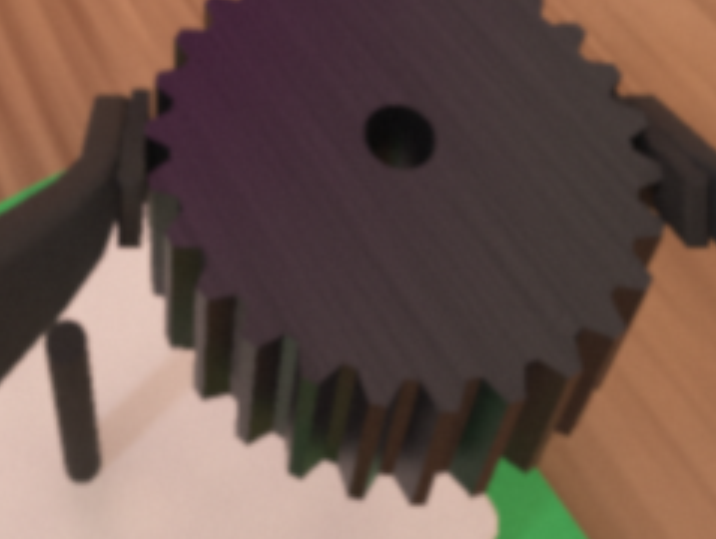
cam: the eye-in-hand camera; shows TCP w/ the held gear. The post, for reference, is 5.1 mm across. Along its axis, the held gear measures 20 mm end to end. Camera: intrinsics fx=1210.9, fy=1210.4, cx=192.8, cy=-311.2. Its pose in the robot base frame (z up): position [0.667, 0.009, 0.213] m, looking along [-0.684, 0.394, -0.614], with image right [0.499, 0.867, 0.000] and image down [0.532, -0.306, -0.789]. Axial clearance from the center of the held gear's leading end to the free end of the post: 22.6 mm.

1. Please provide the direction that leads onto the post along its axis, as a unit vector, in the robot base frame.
[0.00, 0.00, -1.00]
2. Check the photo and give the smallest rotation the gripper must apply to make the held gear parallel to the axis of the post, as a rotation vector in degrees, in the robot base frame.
[1, 0, 0]
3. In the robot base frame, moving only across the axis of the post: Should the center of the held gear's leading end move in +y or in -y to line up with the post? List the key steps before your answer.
Move right ≈ -34.4 mm, along [0.53, 0.85, 0.00]
Move away from the camera ≈ -1.3 mm, along [-0.85, 0.53, 0.00]
y: -34.4 × 0.85 + -1.3 × 0.53 = -29.9 mm
=> -y
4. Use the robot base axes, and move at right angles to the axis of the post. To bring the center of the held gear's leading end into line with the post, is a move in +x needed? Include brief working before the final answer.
Move right ≈ -34.4 mm, along [0.53, 0.85, 0.00]
Move away from the camera ≈ -1.3 mm, along [-0.85, 0.53, 0.00]
x: -34.4 × 0.53 + -1.3 × -0.85 = -17.1 mm
=> no
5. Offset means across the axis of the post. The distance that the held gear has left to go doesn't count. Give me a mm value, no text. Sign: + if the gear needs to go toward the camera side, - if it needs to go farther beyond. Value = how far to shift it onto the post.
1.3
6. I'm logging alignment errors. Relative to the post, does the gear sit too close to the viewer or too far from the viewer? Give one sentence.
It sits too far from the viewer.
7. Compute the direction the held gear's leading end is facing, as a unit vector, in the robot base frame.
[0.00, -0.01, -1.00]
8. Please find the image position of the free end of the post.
(65, 341)
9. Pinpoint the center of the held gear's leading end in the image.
(377, 242)
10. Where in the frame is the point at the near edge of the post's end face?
(63, 364)
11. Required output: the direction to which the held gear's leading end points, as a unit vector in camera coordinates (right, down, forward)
[-0.01, 0.79, 0.61]
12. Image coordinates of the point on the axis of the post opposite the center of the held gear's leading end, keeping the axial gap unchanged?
(52, 243)
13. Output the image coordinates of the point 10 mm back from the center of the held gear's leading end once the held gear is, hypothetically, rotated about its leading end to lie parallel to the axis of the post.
(387, 192)
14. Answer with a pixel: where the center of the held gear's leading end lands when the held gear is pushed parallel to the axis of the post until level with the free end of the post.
(359, 340)
